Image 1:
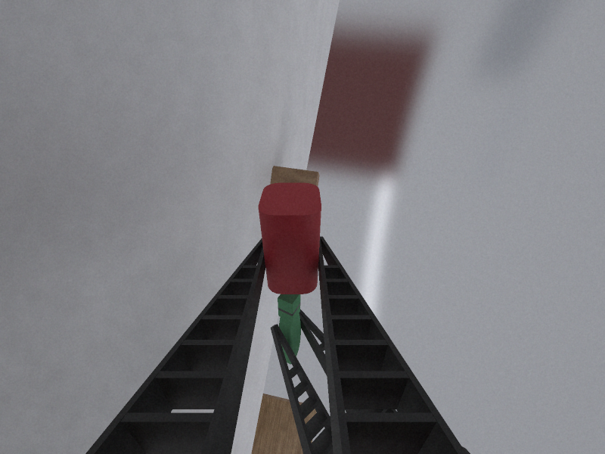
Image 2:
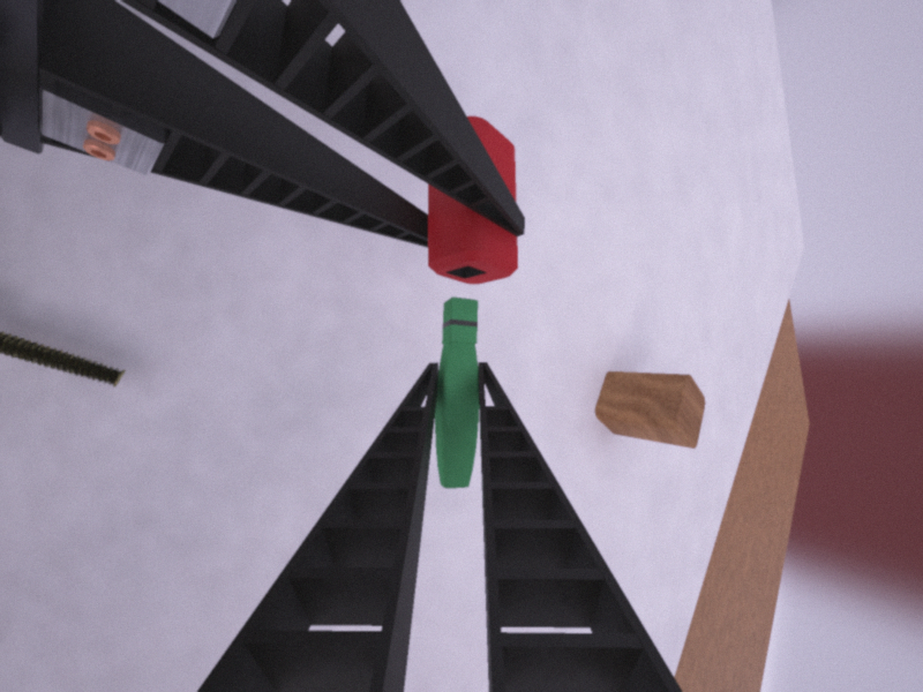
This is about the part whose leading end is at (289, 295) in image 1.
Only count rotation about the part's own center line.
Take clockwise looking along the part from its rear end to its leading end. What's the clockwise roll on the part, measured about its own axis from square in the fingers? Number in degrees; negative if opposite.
+22
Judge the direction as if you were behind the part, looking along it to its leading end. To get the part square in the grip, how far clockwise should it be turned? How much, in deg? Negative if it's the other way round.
-22
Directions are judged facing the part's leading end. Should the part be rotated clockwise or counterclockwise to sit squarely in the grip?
clockwise
